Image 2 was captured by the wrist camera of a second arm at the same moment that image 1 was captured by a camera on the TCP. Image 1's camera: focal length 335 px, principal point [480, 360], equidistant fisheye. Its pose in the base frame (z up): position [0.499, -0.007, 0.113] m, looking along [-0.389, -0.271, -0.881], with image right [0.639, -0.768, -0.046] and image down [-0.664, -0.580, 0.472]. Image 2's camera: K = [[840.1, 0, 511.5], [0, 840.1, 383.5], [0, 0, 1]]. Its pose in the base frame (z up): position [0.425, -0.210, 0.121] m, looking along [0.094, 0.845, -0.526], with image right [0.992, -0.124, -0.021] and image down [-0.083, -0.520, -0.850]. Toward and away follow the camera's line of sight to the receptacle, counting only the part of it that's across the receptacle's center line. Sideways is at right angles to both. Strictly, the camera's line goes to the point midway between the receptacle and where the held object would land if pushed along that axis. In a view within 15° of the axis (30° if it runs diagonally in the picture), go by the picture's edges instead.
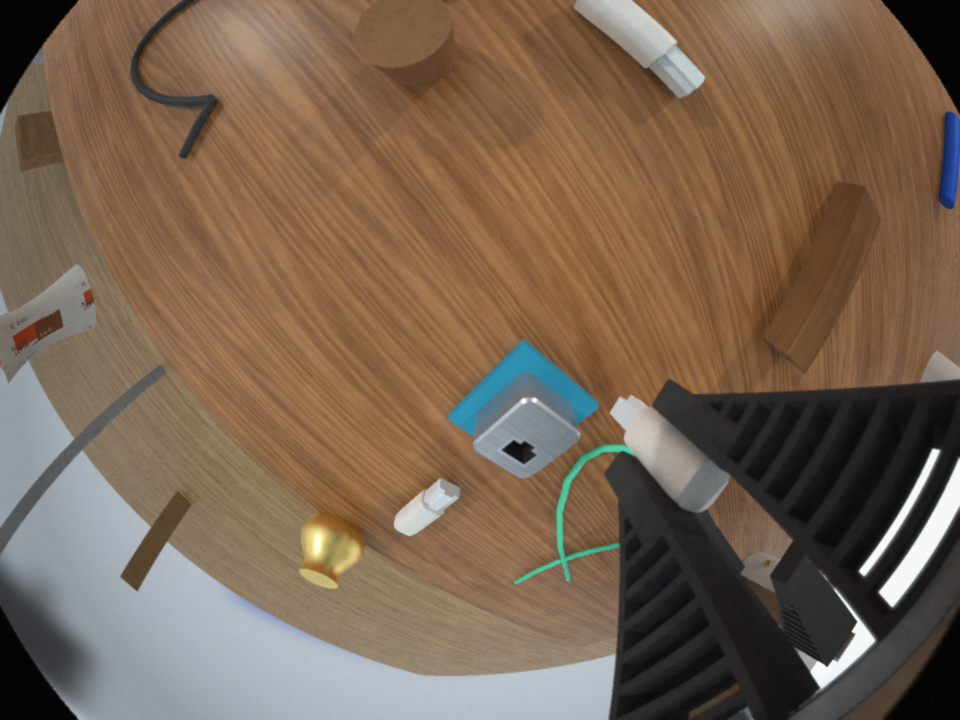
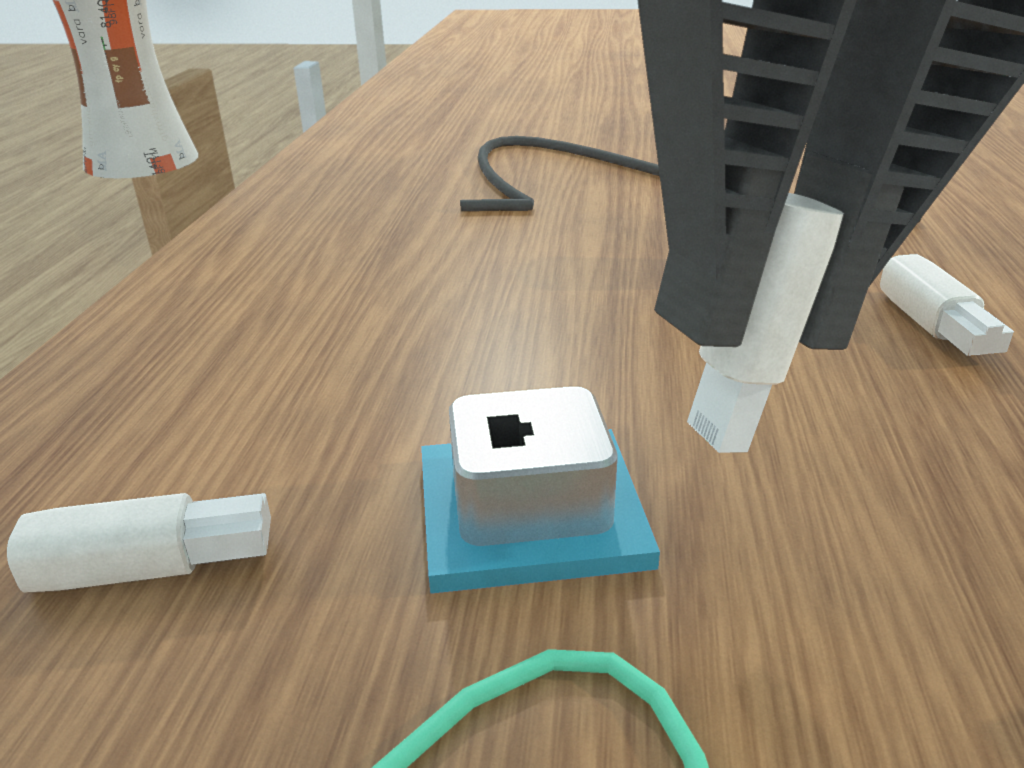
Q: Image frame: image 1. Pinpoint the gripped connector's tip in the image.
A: [626, 411]
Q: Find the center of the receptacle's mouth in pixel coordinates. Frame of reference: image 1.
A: [519, 452]
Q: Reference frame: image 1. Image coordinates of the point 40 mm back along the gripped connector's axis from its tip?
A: [691, 473]
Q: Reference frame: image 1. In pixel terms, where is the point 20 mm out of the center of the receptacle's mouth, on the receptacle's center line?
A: [521, 494]
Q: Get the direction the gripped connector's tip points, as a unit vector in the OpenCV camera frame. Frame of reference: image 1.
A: [-0.03, -0.25, 0.97]
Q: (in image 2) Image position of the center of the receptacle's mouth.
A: [505, 431]
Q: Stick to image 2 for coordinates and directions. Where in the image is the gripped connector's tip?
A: [716, 437]
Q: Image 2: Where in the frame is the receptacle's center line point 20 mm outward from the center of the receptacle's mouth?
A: [503, 345]
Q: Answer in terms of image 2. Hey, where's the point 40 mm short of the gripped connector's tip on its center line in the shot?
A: [785, 238]
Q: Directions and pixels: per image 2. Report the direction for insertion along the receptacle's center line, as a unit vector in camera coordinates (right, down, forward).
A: [0.02, 0.85, 0.53]
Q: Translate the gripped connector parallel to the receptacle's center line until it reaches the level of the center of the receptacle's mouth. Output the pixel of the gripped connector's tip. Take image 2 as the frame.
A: [714, 452]
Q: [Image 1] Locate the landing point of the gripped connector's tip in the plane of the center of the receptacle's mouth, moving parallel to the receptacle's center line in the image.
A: [623, 405]
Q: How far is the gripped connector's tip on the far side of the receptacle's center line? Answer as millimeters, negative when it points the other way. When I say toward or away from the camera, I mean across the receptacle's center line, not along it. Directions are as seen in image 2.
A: -3.2
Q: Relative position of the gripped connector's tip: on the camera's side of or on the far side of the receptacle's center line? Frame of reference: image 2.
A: camera's side
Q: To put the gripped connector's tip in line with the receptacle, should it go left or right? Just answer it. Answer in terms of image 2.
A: left
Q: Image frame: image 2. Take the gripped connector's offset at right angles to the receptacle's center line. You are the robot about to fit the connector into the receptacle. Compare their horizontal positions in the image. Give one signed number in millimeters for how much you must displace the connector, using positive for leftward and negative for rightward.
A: +41.5 mm
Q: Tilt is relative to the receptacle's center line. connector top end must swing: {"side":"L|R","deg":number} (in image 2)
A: {"side":"L","deg":12}
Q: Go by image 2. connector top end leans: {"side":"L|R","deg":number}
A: {"side":"R","deg":12}
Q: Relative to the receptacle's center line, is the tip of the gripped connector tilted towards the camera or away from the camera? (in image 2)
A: towards
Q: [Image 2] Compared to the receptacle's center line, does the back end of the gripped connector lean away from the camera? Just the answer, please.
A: yes
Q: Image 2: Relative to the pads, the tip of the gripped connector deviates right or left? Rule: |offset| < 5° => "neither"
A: neither
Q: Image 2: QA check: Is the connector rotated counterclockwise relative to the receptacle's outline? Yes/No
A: Yes
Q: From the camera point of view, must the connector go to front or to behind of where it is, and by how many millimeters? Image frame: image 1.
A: To behind, 8.2 mm
